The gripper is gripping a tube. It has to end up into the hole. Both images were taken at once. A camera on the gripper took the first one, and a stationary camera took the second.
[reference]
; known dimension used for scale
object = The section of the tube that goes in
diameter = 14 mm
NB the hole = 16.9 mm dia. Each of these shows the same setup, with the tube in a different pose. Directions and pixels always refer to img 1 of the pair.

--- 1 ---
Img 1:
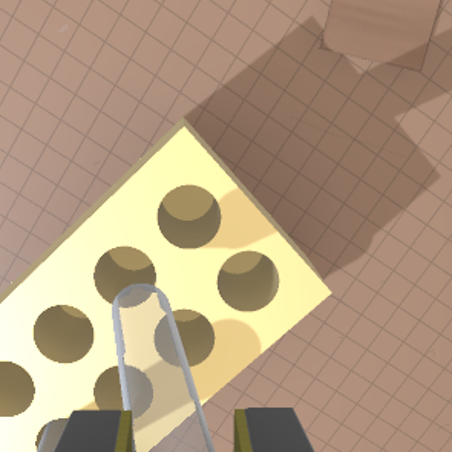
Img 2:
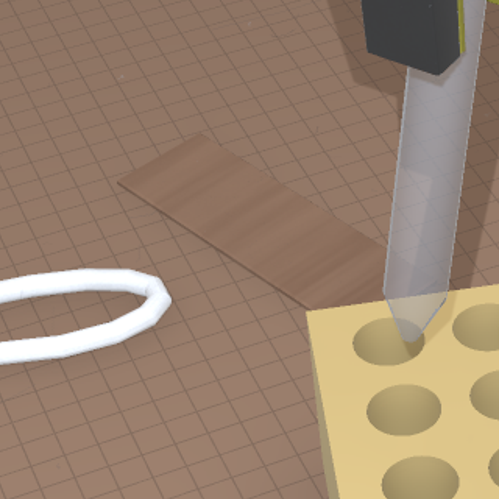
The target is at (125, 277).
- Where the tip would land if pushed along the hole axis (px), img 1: (140, 277)
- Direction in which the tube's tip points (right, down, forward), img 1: [-0.13, -0.43, 0.89]

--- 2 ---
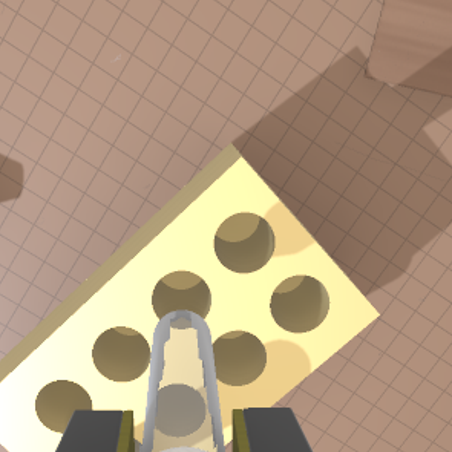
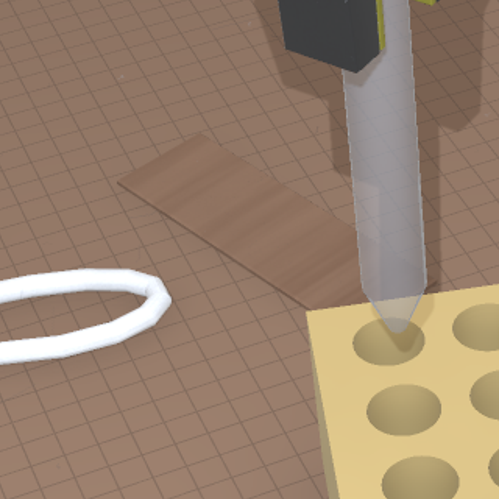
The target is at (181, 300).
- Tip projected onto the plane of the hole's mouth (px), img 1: (181, 300)
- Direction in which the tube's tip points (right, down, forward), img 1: [-0.02, -0.34, 0.94]

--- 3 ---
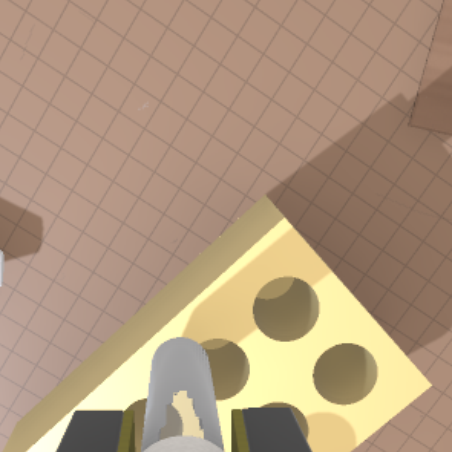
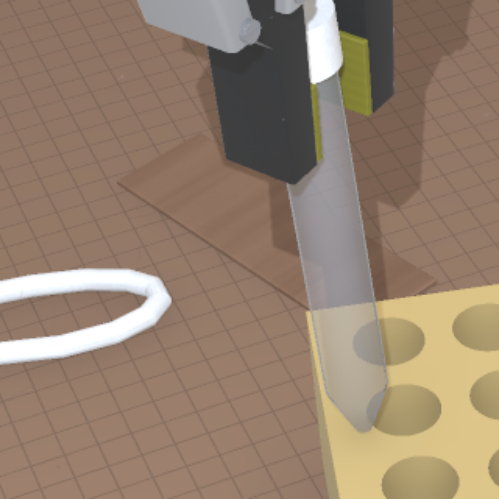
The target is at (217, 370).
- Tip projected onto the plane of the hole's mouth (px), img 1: (180, 354)
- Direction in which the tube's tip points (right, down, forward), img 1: [-0.02, -0.25, 0.97]
